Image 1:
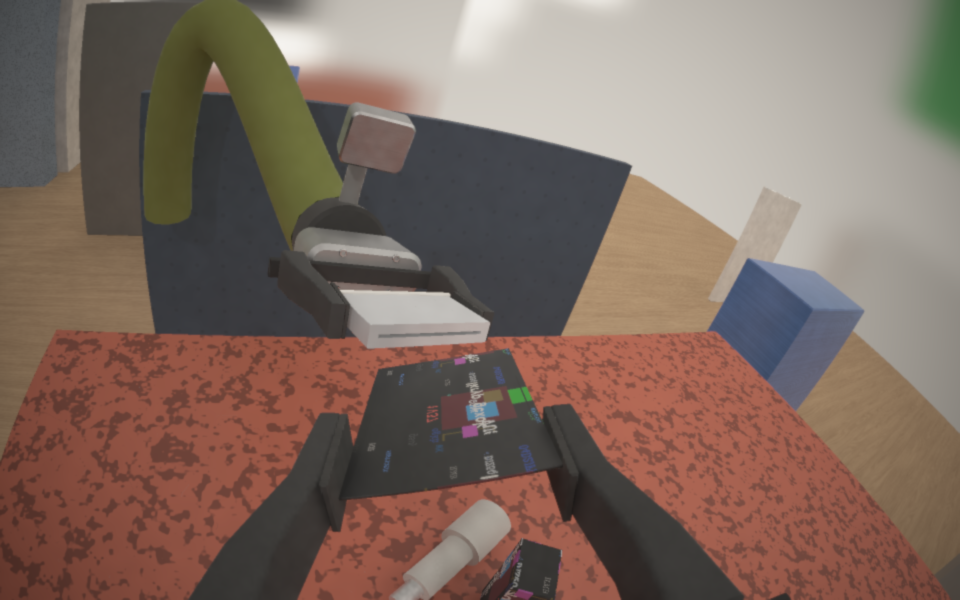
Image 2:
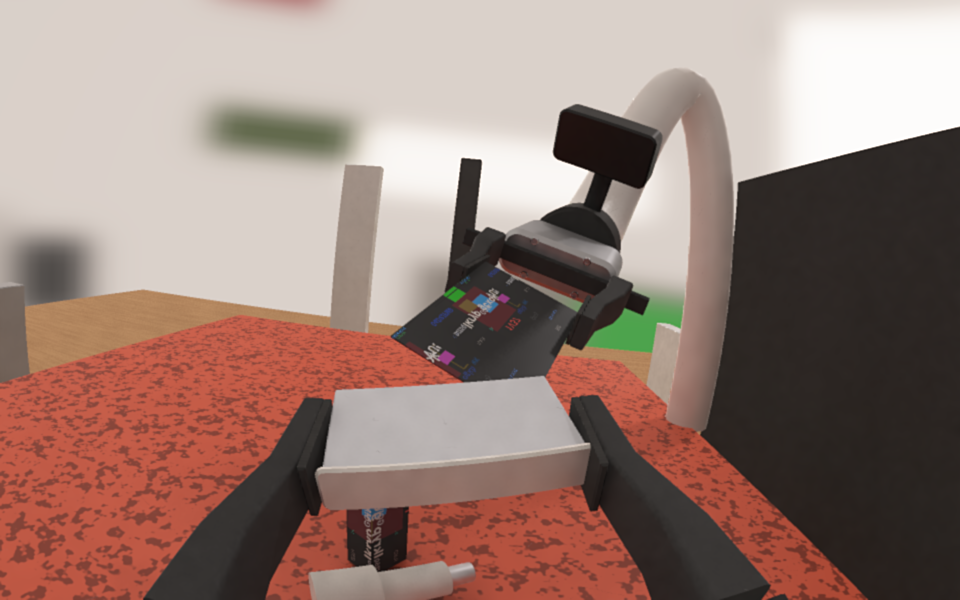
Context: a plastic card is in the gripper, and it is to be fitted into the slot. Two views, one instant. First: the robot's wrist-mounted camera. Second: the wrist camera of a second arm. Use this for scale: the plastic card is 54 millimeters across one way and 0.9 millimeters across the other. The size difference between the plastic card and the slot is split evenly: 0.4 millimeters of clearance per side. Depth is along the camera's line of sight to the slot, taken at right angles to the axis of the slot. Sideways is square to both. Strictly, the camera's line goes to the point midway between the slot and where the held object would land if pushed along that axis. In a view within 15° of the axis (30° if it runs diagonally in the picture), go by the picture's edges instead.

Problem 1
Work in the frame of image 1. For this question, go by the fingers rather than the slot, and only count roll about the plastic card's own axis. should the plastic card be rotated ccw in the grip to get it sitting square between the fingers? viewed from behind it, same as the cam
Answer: no

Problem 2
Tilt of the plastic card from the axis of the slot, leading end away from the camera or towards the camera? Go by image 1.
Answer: away

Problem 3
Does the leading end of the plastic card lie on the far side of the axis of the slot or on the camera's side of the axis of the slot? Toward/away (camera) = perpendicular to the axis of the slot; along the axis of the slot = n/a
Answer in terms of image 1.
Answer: camera's side

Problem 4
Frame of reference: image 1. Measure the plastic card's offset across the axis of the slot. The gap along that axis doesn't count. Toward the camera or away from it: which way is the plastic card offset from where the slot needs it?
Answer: Toward

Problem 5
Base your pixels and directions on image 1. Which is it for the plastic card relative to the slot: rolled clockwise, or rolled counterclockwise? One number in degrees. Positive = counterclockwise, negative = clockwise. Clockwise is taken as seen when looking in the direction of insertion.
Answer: 21

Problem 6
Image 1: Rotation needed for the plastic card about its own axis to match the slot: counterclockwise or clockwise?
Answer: clockwise
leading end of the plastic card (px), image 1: [443, 359]
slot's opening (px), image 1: [433, 334]
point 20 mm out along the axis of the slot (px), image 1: [459, 354]
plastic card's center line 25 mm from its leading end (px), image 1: [444, 384]
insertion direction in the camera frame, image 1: [-0.61, -0.35, 0.71]
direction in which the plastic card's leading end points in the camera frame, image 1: [-0.10, -0.22, 0.97]
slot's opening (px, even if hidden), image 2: [442, 399]
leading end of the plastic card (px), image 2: [454, 376]
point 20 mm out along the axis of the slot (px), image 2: [436, 367]
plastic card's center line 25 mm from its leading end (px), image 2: [483, 343]
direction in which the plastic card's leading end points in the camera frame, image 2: [-0.39, 0.37, -0.84]
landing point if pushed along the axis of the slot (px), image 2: [462, 405]
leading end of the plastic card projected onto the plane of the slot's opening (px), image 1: [420, 341]
